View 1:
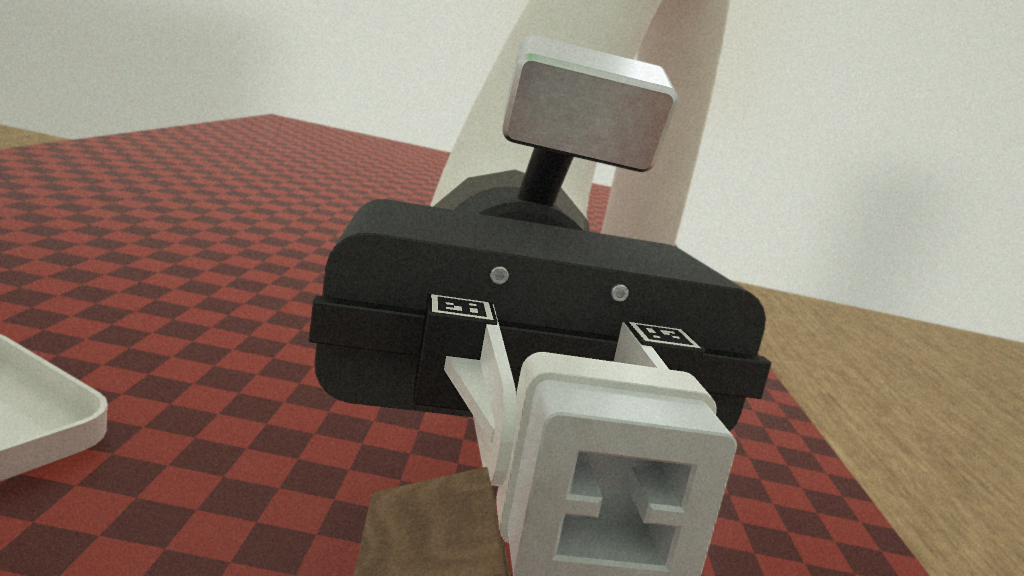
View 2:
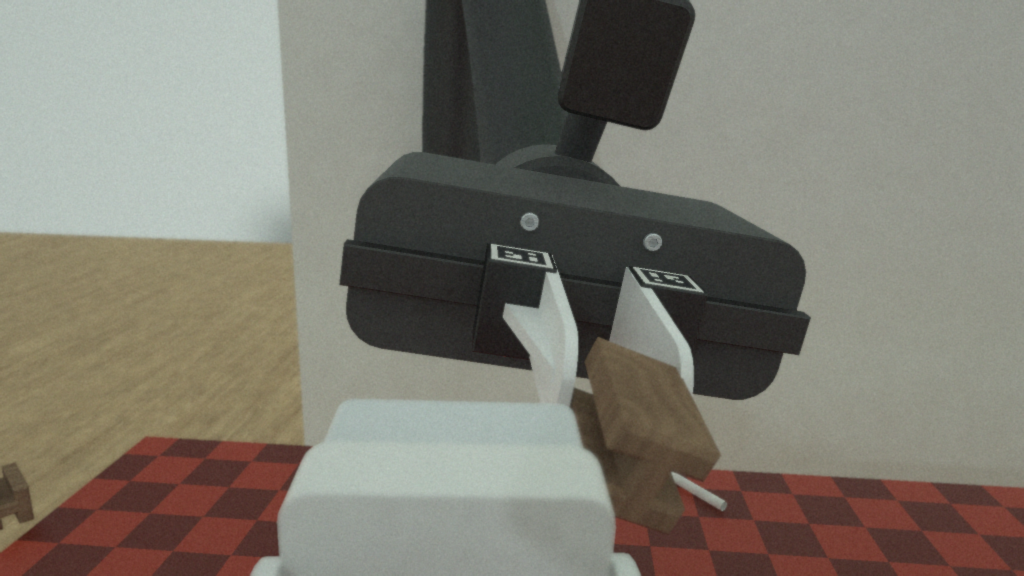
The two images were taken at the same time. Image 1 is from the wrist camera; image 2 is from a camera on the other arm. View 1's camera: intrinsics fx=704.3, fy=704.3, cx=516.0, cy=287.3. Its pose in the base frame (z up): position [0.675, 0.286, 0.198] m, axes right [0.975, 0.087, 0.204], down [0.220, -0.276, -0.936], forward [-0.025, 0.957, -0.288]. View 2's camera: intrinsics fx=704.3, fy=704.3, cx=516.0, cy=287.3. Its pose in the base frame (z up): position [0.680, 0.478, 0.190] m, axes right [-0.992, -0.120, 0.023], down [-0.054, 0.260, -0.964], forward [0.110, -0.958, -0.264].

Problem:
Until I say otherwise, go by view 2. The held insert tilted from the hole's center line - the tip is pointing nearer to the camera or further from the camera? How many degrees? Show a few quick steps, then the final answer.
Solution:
Tip at x=648, y=484
20 mm back along its center line: x=625, y=413
If it were straight, that would be at x=624, y=421
The difference has a component of 7.8 px nearer to the camera
At about 4.8 px/mm, that's 7.8 / 4.8 = 1.6 mm
Its back end leans asin(1.6 / 20) = 5° that way, so its tip points further from the camera
Answer: further, 5°
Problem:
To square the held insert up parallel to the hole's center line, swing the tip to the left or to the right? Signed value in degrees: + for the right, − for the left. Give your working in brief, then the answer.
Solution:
Tip at x=648, y=484
20 mm back along its center line: x=625, y=413
If it were straight, that would be at x=624, y=421
The difference has a component of 2.0 px to the right
At about 5.44 px/mm, that's 2.0 / 5.44 = 0.4 mm
Its back end leans asin(0.4 / 20) = 1° that way, so its tip points to the left
Answer: 1
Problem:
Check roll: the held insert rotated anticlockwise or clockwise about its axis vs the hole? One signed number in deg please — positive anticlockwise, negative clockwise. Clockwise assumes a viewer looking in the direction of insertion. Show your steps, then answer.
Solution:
Across its tip, its midline runs from x=606, y=469 to x=690, y=498
Matched to the hole, that would run from x=601, y=483 to x=695, y=485
So it's rolled about 21° anticlockwise
Answer: 21
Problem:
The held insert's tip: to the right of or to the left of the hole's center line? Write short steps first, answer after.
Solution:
Tip at x=648, y=484, hole at x=454, y=501
Gap along the axis ≈ 7.5 mm
Pushed straight in, it lands at x=659, y=513
Its miss has a component of 200.4 px to the right
Scale that way ≈ 6.86 px/mm
Offset = 200.4 / 6.86 = 29.2 mm
Answer: right
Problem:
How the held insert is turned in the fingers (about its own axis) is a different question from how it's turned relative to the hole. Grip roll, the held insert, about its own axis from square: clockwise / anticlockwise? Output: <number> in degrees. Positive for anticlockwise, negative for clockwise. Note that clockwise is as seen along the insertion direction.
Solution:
14
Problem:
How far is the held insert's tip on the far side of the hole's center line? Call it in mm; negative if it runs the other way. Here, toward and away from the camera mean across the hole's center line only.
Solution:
7.6
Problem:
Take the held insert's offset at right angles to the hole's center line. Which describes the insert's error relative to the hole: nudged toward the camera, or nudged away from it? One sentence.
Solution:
It's nudged away from the camera.
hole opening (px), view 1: x=624, y=512
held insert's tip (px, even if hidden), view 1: x=442, y=528
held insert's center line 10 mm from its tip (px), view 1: x=442, y=565
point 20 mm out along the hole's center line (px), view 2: x=459, y=431
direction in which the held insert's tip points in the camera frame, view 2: [0.04, 0.39, -0.92]
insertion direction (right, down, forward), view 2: [0.04, 0.32, -0.95]
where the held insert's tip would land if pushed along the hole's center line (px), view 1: x=443, y=500
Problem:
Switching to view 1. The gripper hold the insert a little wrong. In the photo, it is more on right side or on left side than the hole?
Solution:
Left side
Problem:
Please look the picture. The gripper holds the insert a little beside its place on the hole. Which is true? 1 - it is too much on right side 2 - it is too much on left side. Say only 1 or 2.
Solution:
2
